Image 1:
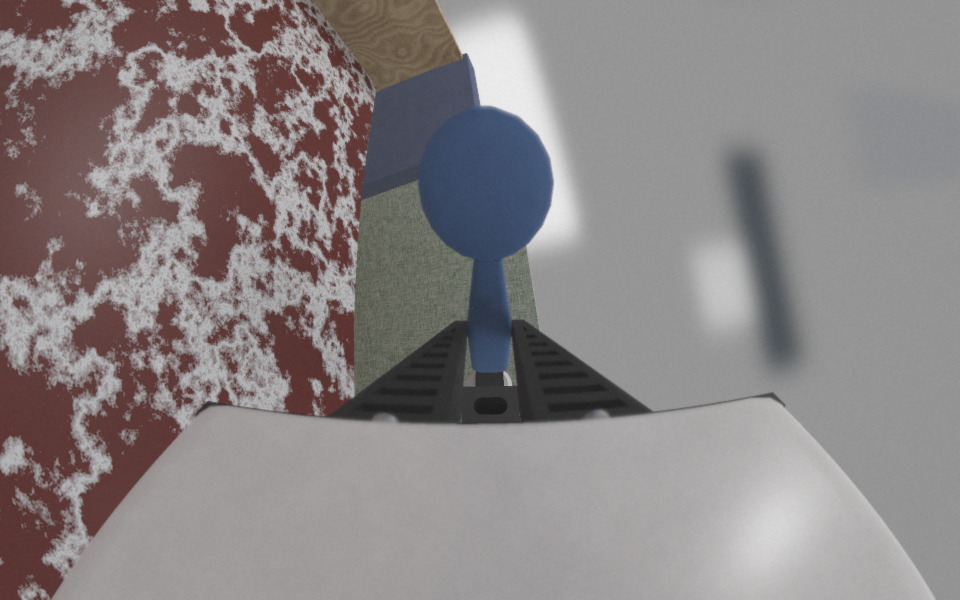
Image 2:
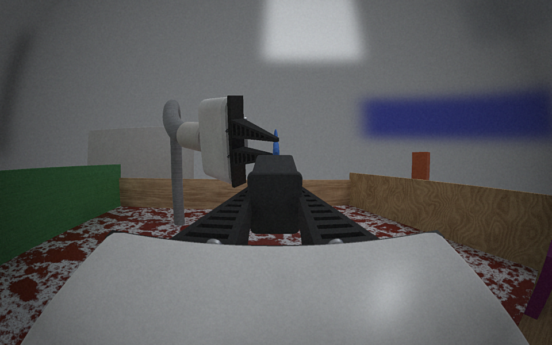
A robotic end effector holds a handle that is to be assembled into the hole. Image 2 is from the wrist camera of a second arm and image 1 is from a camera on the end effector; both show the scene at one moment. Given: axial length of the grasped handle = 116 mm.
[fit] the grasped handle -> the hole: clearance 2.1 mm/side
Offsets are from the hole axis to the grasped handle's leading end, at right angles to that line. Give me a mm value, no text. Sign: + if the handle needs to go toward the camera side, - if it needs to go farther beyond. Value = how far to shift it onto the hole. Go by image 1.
1.2

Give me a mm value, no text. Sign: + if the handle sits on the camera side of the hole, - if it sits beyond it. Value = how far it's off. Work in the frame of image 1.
-1.2
